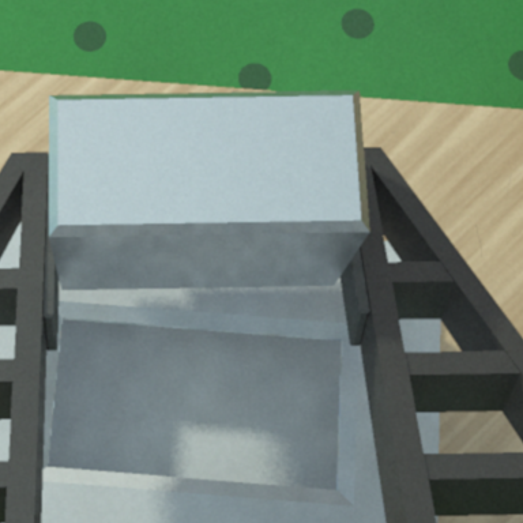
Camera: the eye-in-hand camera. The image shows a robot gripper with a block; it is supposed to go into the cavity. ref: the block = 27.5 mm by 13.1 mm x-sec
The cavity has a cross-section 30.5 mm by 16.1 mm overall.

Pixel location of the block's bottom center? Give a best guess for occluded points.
x=195, y=228

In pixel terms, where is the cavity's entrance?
x=197, y=400

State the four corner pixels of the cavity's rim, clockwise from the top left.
x=61, y=315, x=344, y=337, x=339, y=489, x=46, y=465

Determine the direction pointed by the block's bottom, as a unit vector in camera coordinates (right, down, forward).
[0.00, 0.27, 0.96]

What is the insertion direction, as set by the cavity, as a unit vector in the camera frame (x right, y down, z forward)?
[0.00, 0.27, 0.96]

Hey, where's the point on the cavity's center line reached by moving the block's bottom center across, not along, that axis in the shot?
x=201, y=389

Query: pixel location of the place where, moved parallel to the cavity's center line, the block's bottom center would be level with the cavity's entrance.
x=192, y=248

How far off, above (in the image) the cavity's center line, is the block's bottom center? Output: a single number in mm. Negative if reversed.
16.7

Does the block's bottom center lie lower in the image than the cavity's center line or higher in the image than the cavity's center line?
higher

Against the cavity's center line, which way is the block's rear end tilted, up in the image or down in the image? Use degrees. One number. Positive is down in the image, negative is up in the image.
0

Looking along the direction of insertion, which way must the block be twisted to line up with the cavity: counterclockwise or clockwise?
clockwise

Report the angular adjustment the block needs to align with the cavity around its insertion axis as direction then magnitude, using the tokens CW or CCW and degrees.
CW 6

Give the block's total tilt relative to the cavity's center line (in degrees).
0
